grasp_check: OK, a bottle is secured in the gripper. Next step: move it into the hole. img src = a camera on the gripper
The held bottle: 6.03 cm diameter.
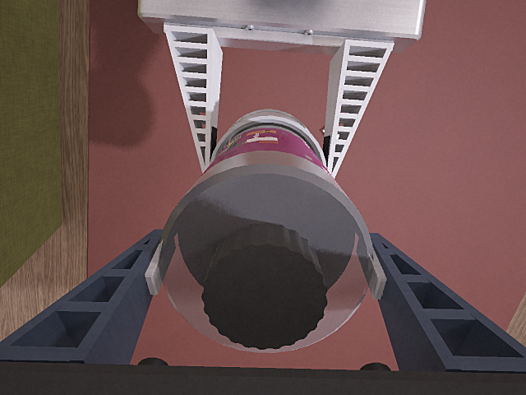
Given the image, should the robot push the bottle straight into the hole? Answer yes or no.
Yes. It's lined up and straight, so push it straight in.

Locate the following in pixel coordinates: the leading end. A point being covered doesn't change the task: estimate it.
(267, 176)

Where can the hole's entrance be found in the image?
(267, 177)

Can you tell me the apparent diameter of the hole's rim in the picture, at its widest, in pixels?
105 px

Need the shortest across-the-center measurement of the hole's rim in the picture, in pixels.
102 px

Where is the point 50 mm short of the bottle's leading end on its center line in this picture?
(266, 204)

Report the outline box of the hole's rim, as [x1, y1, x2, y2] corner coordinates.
[215, 122, 320, 225]

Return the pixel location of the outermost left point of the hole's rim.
(215, 176)

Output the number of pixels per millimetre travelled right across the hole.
1.7

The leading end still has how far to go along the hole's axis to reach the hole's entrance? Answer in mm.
Can't tell exactly when looking along the axis: about 0 to 16 mm. A side view would settle it.

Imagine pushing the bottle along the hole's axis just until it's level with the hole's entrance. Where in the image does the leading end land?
(267, 176)

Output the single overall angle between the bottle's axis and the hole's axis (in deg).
0 deg
